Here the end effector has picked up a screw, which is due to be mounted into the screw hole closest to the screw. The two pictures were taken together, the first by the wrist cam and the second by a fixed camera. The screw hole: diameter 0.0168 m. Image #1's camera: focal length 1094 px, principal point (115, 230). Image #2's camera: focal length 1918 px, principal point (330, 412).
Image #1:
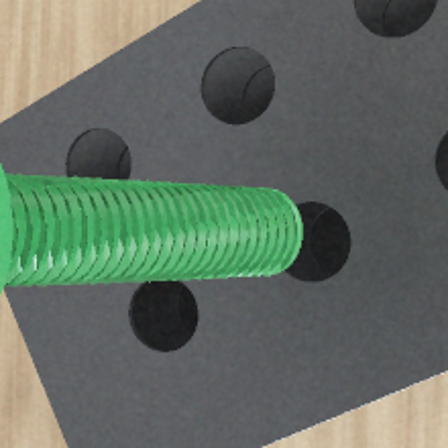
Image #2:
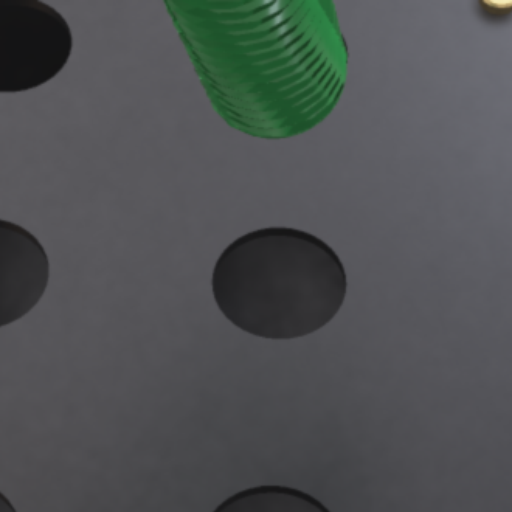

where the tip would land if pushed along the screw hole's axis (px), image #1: (322, 231)

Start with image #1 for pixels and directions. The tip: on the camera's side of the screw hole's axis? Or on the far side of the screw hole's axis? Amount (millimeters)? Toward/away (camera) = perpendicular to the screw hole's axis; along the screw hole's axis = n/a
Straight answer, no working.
2.5 mm to the camera's side
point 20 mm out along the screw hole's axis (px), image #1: (282, 243)
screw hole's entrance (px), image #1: (310, 242)

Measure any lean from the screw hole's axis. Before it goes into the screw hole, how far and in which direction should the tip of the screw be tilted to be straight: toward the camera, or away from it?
20° away from the camera

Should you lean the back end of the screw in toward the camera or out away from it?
toward
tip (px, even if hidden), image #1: (268, 231)
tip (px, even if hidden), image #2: (277, 73)
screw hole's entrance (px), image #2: (279, 282)
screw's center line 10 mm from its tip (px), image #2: (263, 36)
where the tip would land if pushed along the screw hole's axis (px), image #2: (272, 261)

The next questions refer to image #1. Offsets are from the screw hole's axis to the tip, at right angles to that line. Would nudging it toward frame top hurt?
Yes

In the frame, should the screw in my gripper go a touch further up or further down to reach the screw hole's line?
down
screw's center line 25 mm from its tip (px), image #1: (172, 231)

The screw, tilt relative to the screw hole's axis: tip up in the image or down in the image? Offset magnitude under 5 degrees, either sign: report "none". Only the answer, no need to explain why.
none

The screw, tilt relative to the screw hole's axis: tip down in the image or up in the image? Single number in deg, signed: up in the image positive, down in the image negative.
-1

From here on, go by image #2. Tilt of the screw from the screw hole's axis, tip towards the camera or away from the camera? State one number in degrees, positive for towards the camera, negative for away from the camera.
-18

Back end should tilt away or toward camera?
away

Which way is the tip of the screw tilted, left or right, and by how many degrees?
Right, 9 degrees

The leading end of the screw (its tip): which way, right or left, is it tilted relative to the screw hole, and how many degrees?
Right, 9°
